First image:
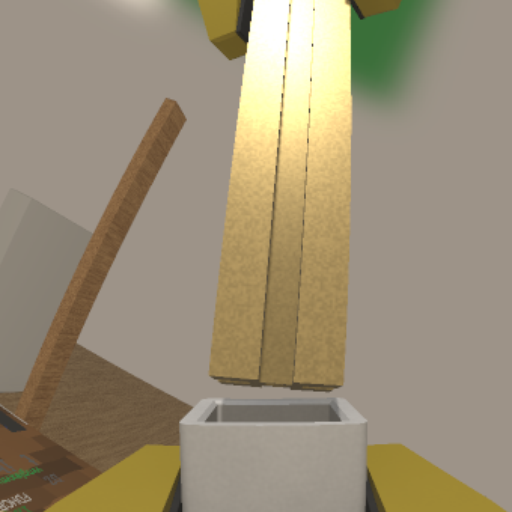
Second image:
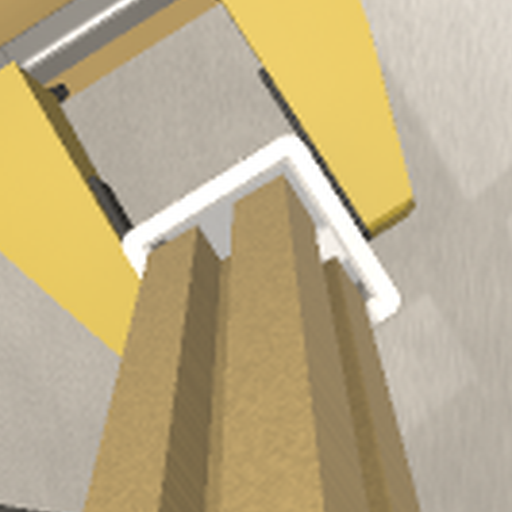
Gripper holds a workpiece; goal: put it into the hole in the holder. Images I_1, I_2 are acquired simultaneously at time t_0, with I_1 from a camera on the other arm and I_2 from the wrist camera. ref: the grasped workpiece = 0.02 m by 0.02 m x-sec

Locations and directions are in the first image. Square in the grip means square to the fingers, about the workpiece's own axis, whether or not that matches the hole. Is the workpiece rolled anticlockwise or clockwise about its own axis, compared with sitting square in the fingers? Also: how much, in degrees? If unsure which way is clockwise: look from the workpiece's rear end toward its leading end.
Anticlockwise, 30°
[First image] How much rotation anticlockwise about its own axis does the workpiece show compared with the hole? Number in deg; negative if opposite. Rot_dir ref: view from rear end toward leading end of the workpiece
-1
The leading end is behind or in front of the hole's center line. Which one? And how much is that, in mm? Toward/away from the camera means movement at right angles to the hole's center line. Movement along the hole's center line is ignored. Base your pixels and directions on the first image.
In front, 0.2 mm
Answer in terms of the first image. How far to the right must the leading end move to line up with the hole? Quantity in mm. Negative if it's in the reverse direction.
-0.4
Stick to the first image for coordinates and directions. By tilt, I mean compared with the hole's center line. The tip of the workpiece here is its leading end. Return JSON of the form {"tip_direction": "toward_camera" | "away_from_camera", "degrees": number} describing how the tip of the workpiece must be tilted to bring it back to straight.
{"tip_direction": "away_from_camera", "degrees": 10}
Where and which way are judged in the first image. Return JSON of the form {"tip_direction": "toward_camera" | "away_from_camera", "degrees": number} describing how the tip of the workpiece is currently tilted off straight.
{"tip_direction": "toward_camera", "degrees": 10}
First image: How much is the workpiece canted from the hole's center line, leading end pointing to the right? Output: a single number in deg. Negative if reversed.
-5
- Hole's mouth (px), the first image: [273, 410]
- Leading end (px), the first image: [275, 385]
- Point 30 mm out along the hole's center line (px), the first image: [272, 232]
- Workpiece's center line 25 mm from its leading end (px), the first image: [286, 243]
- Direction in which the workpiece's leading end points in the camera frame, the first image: [-0.08, 0.95, -0.29]
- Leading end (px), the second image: [257, 278]
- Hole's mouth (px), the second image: [261, 273]
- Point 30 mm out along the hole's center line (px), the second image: [257, 307]
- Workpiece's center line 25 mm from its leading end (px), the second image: [259, 349]
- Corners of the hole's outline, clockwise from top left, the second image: [148, 247], [286, 162], [373, 298], [235, 382]
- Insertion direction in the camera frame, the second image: [0.05, 0.01, 1.00]
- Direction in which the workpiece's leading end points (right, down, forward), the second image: [0.02, -0.18, 0.98]
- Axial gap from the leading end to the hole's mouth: 4.2 mm
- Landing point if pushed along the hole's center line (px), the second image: [257, 274]
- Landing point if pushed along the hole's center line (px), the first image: [275, 410]
